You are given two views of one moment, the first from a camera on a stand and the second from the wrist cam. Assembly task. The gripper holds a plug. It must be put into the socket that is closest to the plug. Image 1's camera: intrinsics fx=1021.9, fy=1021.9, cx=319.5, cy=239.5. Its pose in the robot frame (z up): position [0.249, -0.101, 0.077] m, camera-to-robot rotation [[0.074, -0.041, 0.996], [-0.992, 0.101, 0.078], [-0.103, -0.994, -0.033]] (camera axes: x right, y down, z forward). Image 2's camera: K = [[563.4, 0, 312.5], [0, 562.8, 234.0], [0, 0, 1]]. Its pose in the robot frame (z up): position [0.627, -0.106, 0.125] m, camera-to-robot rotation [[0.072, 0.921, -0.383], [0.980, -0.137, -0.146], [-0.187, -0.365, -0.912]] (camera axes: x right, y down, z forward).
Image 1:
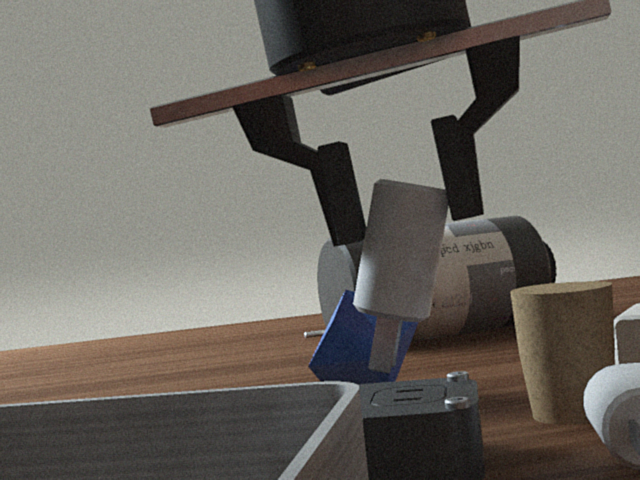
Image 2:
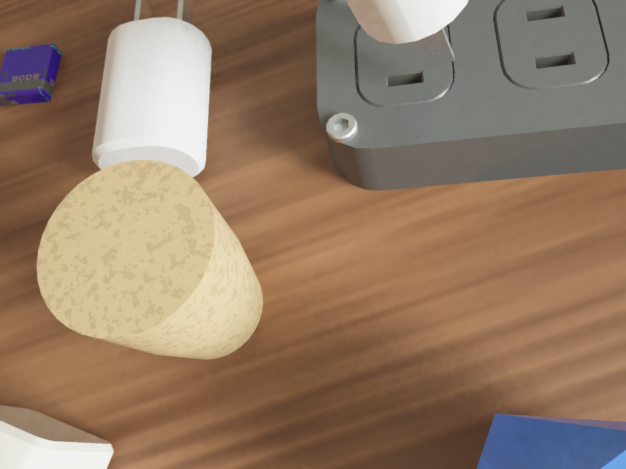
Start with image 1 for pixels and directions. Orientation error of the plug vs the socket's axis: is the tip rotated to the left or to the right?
Left
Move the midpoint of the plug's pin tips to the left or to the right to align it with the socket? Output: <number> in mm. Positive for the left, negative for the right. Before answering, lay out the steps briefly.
Tip at x=381, y=368, socket at x=409, y=394
Gap along the axis ≈ 7.8 mm
Pushed straight in, it lands at x=384, y=394
Its miss has a component of 24.4 px to the left
Scale that way ≈ 3.45 px/mm
Offset = 24.4 / 3.45 = 7.1 mm
So: -7.1
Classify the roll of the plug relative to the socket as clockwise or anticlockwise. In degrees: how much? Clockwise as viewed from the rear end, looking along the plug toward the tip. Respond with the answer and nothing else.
Clockwise, 2°
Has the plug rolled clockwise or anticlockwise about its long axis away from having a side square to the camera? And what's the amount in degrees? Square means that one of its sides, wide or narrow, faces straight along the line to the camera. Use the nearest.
Clockwise, 5°
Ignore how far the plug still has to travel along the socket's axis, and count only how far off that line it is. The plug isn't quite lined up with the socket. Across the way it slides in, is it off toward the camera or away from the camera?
away
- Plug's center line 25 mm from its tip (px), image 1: x=396, y=284
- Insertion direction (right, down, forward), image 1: [0.10, 0.99, 0.03]
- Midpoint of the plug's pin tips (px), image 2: x=437, y=37
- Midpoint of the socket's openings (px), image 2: x=402, y=55
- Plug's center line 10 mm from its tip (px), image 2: x=424, y=5
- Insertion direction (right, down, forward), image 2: [0.19, 0.37, 0.91]
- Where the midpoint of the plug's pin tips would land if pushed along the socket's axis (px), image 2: x=437, y=61
